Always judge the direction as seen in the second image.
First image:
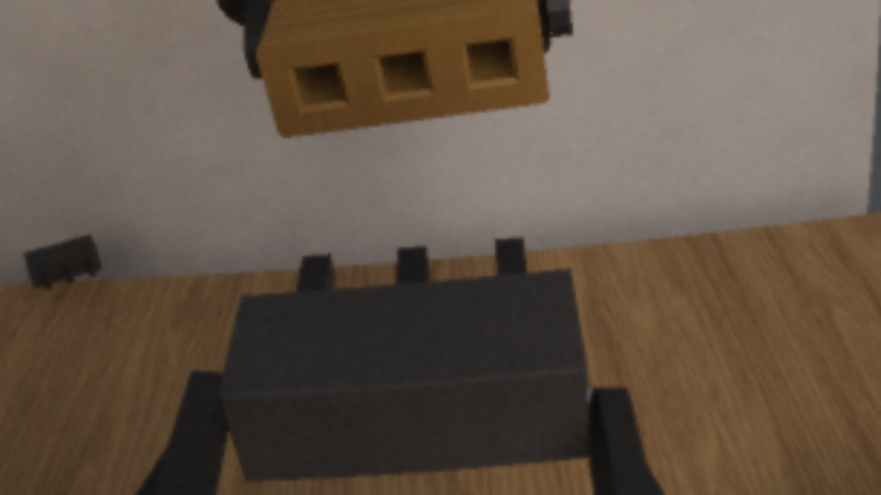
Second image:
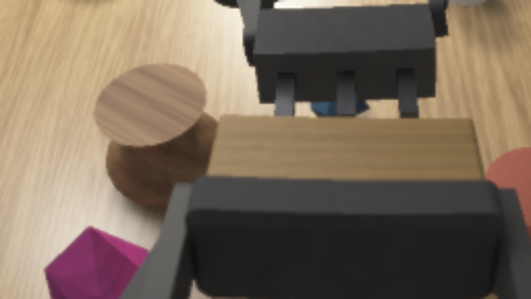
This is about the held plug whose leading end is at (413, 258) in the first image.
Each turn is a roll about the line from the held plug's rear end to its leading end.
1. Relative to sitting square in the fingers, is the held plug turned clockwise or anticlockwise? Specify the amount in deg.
clockwise, 9 deg
